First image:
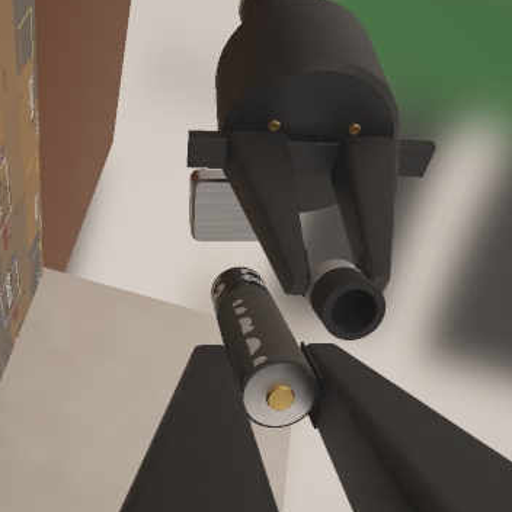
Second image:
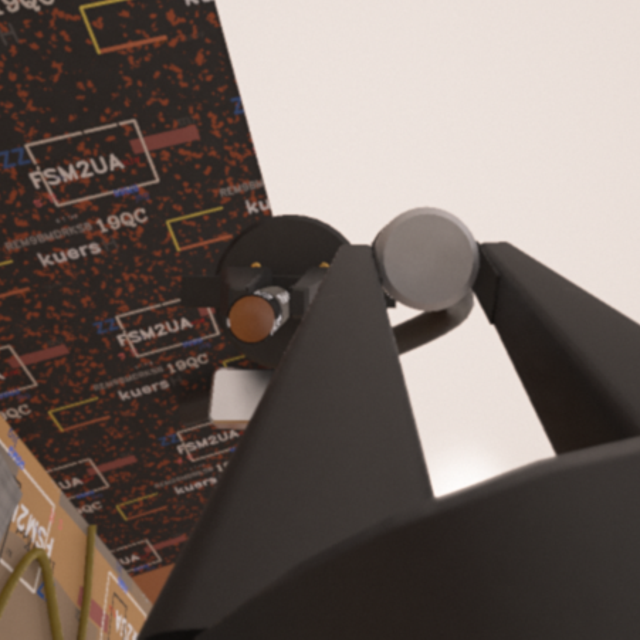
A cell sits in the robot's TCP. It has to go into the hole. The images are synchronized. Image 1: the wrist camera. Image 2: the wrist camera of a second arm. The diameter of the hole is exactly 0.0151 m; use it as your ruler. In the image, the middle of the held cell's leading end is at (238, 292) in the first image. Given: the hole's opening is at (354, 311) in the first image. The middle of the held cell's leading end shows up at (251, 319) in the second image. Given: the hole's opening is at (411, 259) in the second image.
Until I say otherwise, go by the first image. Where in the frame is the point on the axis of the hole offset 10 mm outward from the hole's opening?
(365, 324)
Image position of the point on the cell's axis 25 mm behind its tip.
(254, 334)
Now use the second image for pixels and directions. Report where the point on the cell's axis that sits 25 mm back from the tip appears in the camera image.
(264, 311)
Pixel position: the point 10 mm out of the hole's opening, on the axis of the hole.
(406, 259)
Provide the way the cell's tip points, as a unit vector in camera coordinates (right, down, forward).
[0.00, -0.09, -1.00]
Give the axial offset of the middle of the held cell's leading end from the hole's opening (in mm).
25.4
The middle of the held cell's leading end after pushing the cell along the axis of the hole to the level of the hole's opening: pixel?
(234, 329)
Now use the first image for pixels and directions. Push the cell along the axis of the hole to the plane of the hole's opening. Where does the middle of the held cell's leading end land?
(225, 261)
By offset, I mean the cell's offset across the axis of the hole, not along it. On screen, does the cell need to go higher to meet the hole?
No
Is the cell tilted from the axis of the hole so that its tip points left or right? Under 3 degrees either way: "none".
none
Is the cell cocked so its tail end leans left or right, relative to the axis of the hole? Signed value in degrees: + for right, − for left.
0
